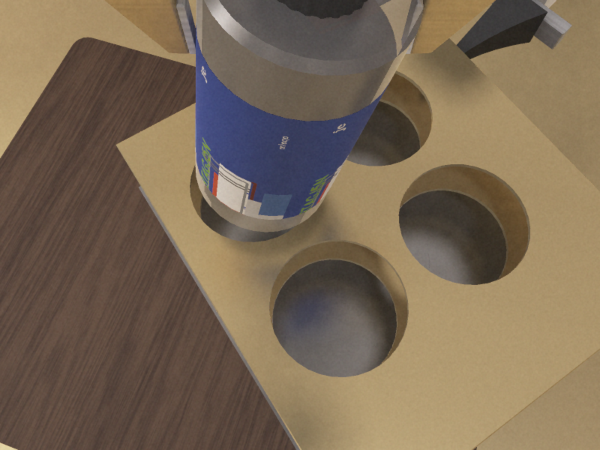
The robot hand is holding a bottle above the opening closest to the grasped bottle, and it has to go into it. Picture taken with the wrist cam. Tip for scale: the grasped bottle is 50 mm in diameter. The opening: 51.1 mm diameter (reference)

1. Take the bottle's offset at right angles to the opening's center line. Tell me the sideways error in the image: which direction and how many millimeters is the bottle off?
Right, 4 mm
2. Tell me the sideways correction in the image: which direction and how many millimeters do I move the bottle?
Left, 4 mm
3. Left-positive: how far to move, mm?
4 mm
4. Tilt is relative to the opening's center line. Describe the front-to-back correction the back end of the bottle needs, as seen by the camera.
Leaning away from the camera
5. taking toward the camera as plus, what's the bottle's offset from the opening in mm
+3 mm
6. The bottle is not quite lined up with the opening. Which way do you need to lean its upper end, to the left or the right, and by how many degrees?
To the left, 11°
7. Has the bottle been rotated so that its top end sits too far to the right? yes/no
yes
